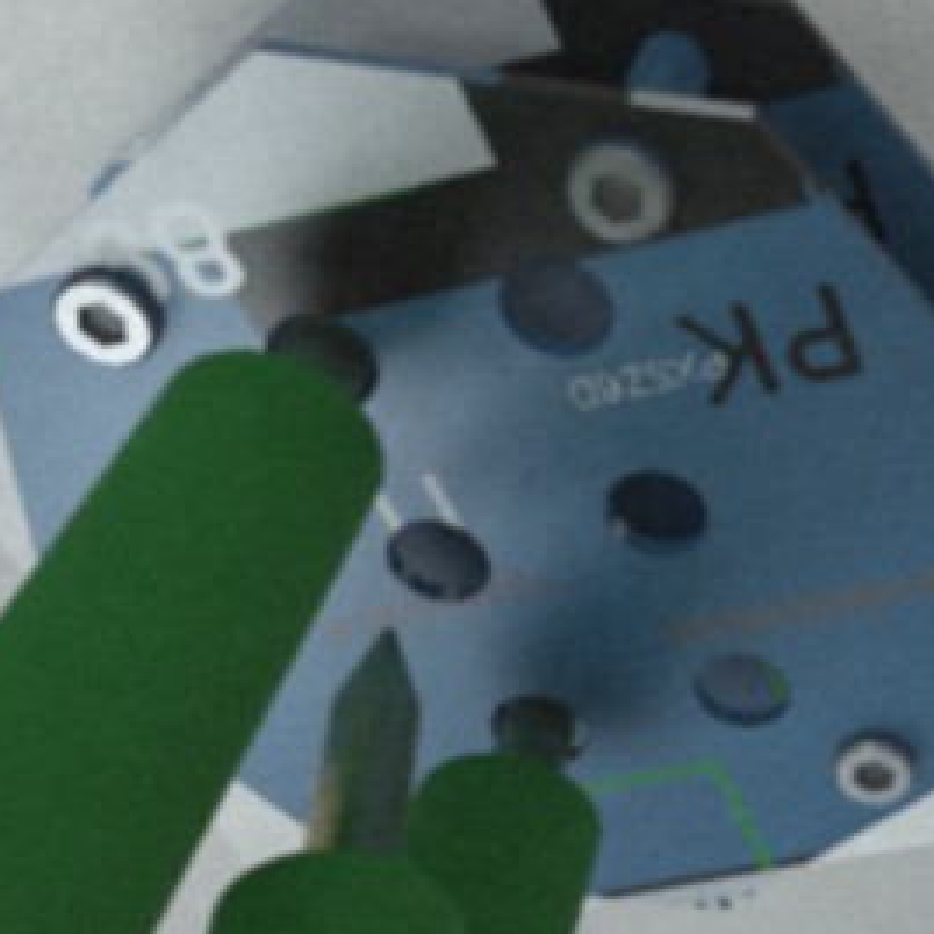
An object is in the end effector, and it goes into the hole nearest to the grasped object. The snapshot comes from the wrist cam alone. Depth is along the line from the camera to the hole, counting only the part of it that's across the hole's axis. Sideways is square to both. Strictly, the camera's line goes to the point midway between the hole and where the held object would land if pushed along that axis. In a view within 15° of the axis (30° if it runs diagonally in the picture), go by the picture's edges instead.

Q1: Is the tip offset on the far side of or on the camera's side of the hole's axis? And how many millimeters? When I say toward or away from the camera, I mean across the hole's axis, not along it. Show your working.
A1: Tip at [389, 631], hole at [438, 561]
Gap along the axis ≈ 8.3 mm
Pushed straight in, it lands at [421, 562]
Its miss has a component of 7.3 px away from the camera
Scale that way ≈ 10.36 px/mm
Offset = 7.3 / 10.36 = 0.7 mm
=> 0.7 mm to the far side

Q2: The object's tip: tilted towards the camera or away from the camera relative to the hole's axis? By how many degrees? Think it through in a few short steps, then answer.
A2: Tip at [389, 631]
20 mm back along its center line: [357, 827]
If it were straight, that would be at [297, 832]
The difference has a component of 20.8 px towards the camera
At about 10.91 px/mm, that's 20.8 / 10.91 = 1.9 mm
Its rear end leans asin(1.9 / 20) = 5° that way, so its tip points away from the camera
=> 5 degrees away

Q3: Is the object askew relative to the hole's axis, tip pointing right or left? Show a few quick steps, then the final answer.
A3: Tip at [389, 631]
20 mm back along its center line: [357, 827]
If it were straight, that would be at [297, 832]
The difference has a component of 52.4 px right
At about 17.01 px/mm, that's 52.4 / 17.01 = 3.1 mm
Its rear end leans asin(3.1 / 20) = 9° that way, so its tip points left
=> Left

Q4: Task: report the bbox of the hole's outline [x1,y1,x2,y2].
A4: [386, 519, 491, 602]

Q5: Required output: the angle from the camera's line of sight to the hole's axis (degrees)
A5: 40

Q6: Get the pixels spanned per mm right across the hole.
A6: 14.4
